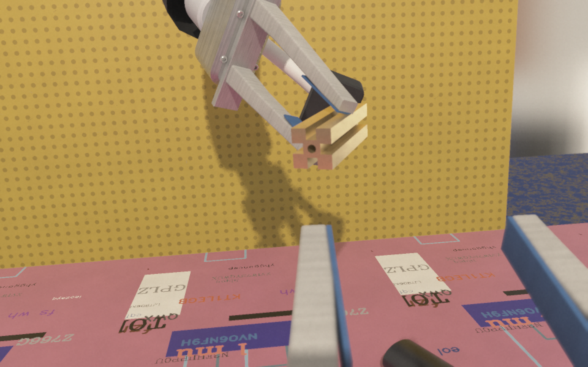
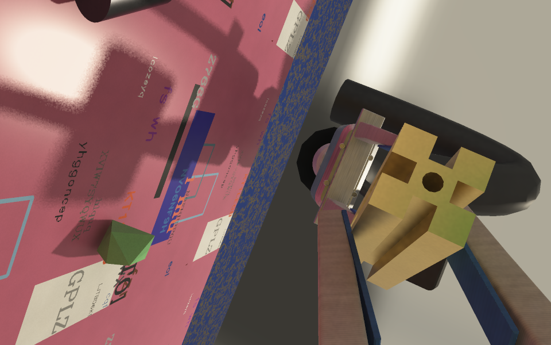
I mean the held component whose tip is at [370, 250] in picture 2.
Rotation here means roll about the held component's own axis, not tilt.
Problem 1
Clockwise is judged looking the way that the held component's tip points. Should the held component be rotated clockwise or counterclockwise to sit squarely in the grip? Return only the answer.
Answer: Counterclockwise
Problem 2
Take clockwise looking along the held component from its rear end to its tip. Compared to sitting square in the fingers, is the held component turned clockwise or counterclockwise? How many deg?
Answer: Clockwise, 29°
